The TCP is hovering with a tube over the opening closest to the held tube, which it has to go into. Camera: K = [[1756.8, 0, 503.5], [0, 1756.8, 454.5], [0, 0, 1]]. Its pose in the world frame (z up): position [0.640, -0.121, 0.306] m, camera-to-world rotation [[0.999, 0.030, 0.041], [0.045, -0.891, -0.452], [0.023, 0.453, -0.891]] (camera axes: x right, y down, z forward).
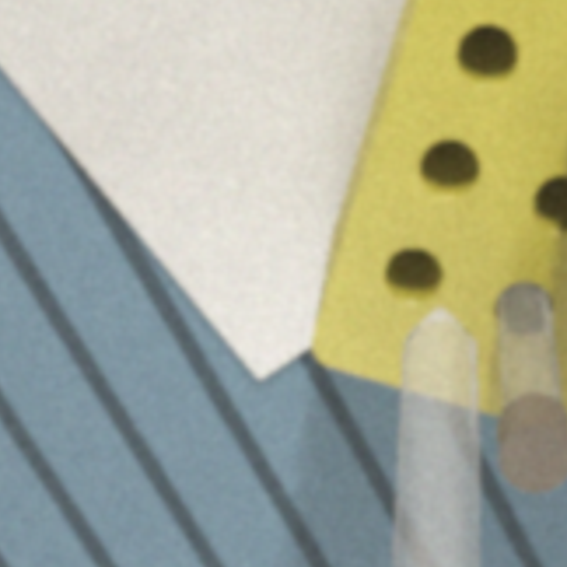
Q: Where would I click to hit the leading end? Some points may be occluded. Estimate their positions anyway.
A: [440, 315]

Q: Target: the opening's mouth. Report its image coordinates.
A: [449, 168]

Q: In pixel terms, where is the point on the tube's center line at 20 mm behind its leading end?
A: [438, 413]

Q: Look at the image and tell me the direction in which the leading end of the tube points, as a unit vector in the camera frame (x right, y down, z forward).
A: [-0.02, -0.60, 0.80]

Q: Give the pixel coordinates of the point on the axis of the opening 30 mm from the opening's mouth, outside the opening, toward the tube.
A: [448, 235]

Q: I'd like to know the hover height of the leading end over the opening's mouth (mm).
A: 66

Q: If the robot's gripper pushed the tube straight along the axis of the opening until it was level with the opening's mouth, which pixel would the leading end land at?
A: [444, 150]

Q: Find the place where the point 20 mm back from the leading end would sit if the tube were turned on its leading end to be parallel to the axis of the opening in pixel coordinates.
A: [439, 385]

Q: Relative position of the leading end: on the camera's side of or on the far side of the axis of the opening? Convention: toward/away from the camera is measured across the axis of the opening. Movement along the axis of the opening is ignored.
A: camera's side

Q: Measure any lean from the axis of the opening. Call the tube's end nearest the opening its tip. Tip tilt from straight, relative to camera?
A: 10.2° toward the camera.

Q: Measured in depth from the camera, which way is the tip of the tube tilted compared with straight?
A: Toward the camera

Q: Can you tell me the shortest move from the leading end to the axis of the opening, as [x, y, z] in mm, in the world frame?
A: [0.9, -2.8, 0.0]

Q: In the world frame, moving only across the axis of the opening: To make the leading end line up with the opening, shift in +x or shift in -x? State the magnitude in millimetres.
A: 1 mm +x

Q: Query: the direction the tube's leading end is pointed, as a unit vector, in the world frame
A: [0.00, 0.18, -0.98]

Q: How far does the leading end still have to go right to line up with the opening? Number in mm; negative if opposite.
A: 1

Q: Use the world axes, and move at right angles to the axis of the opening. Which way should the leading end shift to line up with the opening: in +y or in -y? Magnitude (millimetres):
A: 3 mm -y

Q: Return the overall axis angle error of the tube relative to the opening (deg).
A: 10.2
